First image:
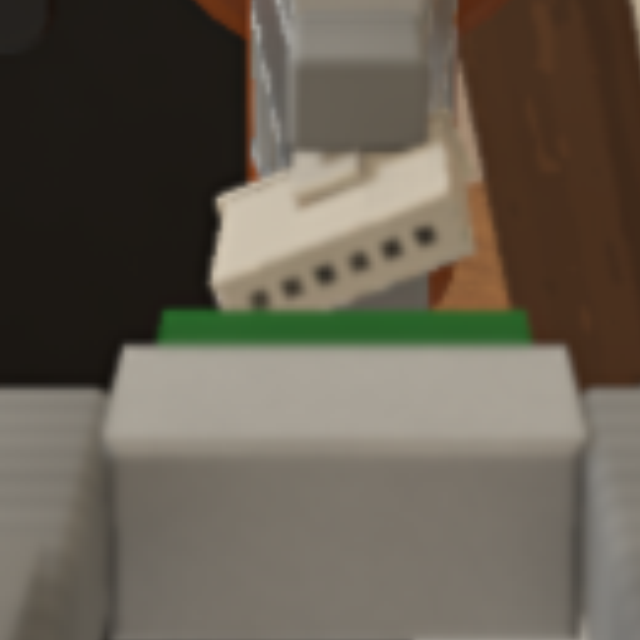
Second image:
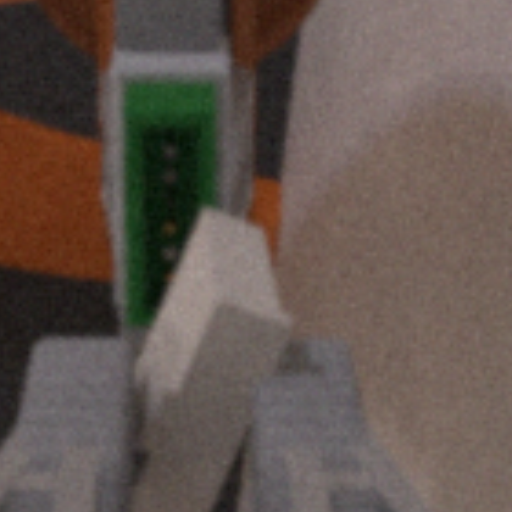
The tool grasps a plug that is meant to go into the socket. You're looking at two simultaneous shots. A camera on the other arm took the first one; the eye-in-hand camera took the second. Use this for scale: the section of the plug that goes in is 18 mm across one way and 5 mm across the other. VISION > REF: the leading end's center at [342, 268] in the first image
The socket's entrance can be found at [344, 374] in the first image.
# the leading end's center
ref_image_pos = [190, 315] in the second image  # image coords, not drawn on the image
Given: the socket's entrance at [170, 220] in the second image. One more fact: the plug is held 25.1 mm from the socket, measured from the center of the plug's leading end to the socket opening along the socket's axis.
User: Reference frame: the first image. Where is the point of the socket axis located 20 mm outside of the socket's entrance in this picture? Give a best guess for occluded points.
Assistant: [344, 266]

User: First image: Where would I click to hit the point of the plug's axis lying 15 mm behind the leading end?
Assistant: [344, 209]

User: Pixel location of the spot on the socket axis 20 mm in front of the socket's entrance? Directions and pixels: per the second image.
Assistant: [168, 295]

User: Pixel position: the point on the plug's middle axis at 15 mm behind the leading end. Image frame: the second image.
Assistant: [197, 391]

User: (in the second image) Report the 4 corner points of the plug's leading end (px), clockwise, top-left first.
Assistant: [204, 205], [262, 227], [177, 421], [120, 401]

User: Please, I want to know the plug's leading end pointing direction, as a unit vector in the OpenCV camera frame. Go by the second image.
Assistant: [-0.03, -0.30, 0.95]

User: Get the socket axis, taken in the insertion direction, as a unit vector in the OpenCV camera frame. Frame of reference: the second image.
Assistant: [0.00, -0.29, 0.96]

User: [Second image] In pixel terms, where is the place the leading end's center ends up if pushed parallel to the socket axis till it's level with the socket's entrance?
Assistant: [190, 218]

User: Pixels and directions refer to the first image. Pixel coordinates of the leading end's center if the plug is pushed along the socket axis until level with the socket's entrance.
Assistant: [341, 403]

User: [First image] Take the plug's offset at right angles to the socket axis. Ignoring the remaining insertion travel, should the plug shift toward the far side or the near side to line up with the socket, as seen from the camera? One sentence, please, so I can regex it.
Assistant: It should shift toward the near side.

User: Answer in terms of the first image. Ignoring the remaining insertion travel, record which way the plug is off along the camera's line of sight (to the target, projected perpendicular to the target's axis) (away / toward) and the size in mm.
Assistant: Away, 1.9 mm

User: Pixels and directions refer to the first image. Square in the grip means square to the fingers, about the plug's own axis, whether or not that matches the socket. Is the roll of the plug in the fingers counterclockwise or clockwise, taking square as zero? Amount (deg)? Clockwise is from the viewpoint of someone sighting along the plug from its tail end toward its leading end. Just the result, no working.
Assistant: 22 degrees clockwise

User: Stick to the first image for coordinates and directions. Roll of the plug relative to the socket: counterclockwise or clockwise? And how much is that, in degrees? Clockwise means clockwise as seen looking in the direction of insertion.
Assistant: 22 degrees clockwise

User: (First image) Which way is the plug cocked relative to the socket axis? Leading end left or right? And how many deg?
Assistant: 1 degree left

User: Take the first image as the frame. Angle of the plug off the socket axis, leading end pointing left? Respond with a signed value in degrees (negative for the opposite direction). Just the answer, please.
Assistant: 1

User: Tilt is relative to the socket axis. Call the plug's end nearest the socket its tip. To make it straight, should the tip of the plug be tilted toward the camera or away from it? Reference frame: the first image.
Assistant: The tip should be tilted 2° away from the camera.

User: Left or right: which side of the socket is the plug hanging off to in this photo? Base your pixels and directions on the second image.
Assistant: right
